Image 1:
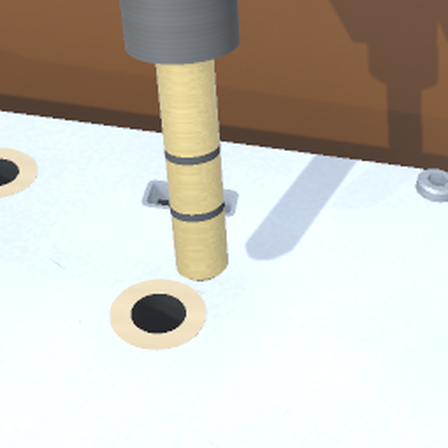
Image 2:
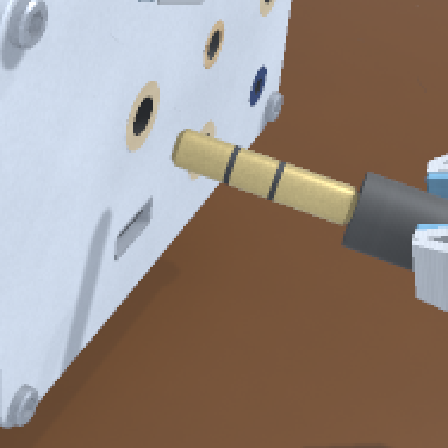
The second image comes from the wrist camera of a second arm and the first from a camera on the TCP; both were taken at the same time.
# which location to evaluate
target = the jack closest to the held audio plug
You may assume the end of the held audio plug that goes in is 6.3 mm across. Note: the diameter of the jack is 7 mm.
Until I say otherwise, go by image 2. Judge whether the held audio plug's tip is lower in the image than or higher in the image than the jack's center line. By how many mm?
Lower, 2.8 mm
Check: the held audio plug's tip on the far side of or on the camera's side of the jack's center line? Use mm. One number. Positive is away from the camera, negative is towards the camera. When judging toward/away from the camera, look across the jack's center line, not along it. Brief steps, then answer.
Image 2: tip at (175, 145), jack at (142, 116)
Image 1: tip at (203, 270), jack at (158, 313)
Let g be the gap along the axis, d the offset away from image 2's camera, and s the offset downward in image 2
s ≈ 2.8 mm
In image 2 it looks 6.4 mm out along the axis: 0.94 g + 0.35 d = 6.4
In image 1 it looks 5.0 mm across the axis (right is positive): -0.71 d + 0.7 s = 5.0
Solving: g = 8.4 mm, d = -4.3 mm
So: -4.3
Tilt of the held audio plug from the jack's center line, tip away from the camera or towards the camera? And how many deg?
Towards, 12 deg
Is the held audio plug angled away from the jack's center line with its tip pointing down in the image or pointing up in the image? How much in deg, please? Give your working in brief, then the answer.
Tip at (175, 145)
30 mm back along its center line: (354, 208)
If it were straight, that would be at (352, 205)
The difference has a component of 2.6 px down in the image
At about 6.51 px/mm, that's 2.6 / 6.51 = 0.4 mm
Its rear end leans asin(0.4 / 30) = 1° that way, so its tip points up in the image
So: Up, 1 deg
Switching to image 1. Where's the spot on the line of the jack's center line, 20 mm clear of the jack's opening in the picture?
(165, 190)
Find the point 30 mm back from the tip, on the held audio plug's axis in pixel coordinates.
(183, 43)
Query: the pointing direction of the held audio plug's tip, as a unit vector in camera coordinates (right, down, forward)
[-0.01, 0.91, 0.41]
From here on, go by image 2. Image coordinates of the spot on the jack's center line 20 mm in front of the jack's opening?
(254, 153)
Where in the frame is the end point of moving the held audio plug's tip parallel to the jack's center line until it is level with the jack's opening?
(128, 129)
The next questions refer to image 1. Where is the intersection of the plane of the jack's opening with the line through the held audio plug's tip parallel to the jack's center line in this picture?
(198, 319)
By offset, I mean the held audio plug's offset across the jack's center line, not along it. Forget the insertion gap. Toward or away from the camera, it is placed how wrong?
Too much toward the camera
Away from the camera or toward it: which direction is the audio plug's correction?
Away from the camera.
